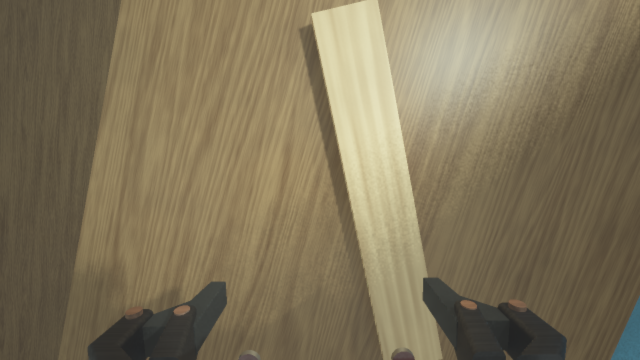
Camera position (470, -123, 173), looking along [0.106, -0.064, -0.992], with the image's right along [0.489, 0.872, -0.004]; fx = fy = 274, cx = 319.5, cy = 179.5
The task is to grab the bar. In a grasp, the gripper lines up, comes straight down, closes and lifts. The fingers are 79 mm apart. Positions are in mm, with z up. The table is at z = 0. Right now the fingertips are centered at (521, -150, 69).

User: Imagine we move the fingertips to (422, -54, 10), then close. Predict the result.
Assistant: A finger hits the bar on the way in.

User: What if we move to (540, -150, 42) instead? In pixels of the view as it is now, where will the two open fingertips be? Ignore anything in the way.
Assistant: (264, 295) and (419, 292)

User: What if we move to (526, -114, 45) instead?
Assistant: (312, 241) and (476, 237)

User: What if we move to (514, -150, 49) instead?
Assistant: (233, 258) and (400, 255)

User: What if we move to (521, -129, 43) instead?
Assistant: (281, 244) and (442, 241)

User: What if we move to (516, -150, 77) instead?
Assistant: (211, 292) and (424, 288)

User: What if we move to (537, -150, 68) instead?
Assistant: (246, 323) and (439, 319)

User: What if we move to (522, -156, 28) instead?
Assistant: (243, 260) and (386, 257)
